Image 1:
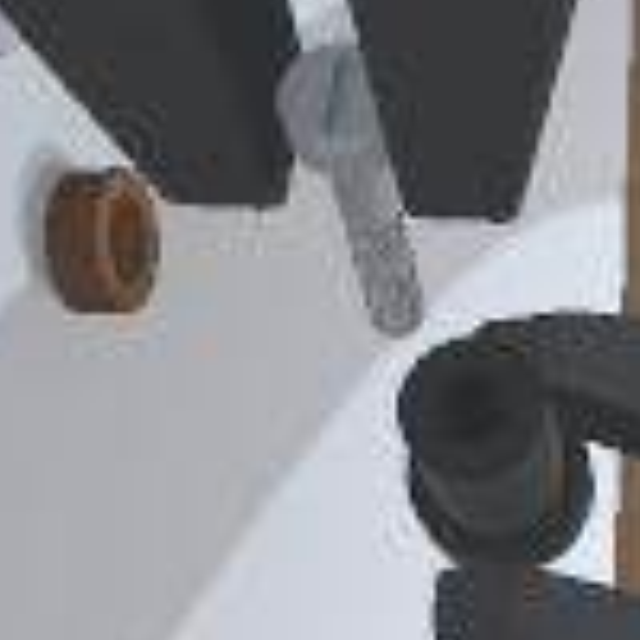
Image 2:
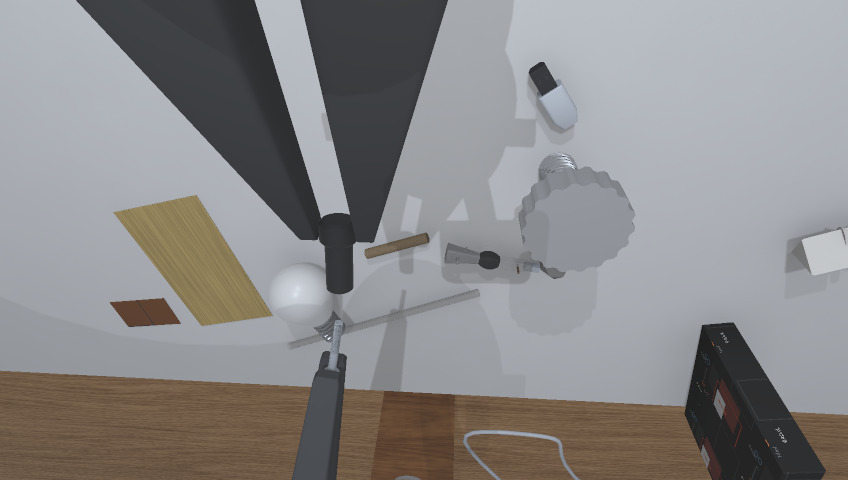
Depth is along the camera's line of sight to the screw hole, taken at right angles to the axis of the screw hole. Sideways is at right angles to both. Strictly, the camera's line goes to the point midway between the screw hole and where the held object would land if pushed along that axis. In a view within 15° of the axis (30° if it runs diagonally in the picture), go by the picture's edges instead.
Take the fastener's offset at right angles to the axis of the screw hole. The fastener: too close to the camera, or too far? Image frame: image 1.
Too far
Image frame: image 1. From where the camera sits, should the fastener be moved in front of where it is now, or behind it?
in front
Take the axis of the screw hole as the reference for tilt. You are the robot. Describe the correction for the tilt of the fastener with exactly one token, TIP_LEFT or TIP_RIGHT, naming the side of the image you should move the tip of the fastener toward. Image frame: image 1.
TIP_RIGHT
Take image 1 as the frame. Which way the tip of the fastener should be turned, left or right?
It should be turned to the right.
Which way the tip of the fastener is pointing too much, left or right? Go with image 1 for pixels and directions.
It points too much to the left.
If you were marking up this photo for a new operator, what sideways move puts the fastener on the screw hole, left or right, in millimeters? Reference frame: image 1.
Right, 1.6 mm
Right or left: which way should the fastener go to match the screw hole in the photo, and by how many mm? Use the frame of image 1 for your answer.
Right, 1.6 mm
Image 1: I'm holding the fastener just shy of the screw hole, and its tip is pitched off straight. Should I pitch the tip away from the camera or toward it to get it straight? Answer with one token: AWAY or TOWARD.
AWAY
